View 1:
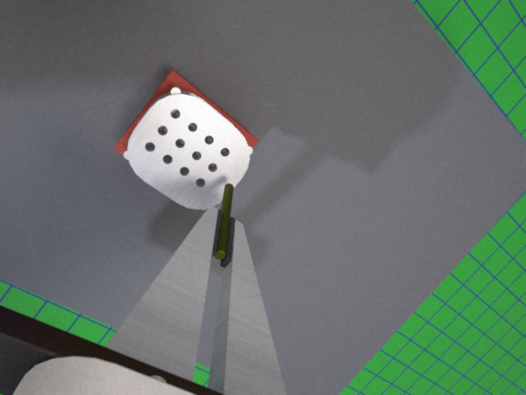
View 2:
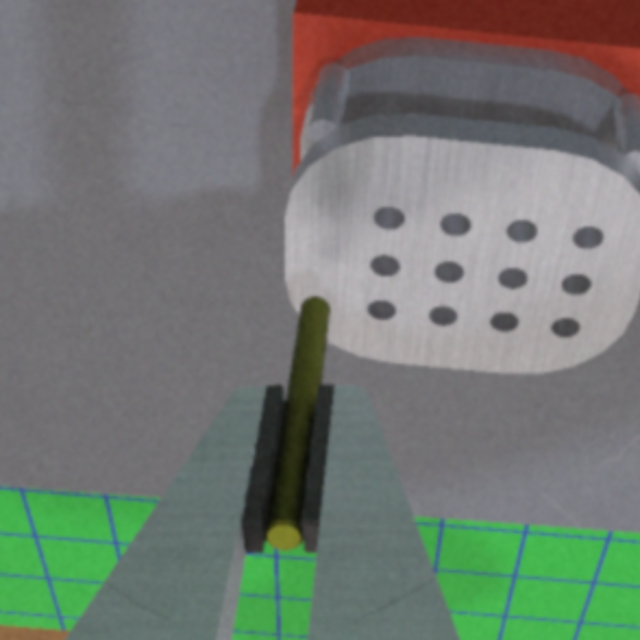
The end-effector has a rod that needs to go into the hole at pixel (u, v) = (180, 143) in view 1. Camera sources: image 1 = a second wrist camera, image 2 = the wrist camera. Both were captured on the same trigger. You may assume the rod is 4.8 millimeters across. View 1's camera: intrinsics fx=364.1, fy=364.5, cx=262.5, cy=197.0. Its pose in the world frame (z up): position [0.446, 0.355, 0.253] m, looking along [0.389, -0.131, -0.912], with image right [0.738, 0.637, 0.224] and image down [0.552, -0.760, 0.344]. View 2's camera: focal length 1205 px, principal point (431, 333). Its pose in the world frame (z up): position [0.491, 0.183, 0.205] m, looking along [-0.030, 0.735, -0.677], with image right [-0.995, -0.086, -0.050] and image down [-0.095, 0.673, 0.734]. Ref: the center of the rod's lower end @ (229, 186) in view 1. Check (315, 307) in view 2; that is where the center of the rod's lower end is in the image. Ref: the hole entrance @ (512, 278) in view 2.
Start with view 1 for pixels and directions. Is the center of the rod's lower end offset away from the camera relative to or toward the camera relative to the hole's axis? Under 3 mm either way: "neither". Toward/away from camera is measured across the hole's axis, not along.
Away
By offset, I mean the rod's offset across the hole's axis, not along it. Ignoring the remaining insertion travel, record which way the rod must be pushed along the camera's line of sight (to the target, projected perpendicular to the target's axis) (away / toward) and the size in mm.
Toward, 26.2 mm
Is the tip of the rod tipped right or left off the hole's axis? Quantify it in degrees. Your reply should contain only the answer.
Right, 14°
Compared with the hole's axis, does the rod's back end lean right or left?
Left
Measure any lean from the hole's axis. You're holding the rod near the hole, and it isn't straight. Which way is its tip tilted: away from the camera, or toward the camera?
toward
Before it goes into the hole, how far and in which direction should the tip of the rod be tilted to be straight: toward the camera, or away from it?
8° away from the camera
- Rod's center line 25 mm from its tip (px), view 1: (225, 213)
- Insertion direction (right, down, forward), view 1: [-0.22, -0.34, 0.91]
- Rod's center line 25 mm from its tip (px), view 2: (303, 396)
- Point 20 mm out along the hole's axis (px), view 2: (512, 368)
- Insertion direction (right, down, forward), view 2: [0.05, -0.73, 0.68]
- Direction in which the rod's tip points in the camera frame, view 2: [-0.01, -0.52, 0.85]
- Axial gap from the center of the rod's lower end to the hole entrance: 12.2 mm
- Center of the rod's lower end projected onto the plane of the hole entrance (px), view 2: (324, 255)
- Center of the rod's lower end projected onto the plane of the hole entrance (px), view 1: (226, 179)
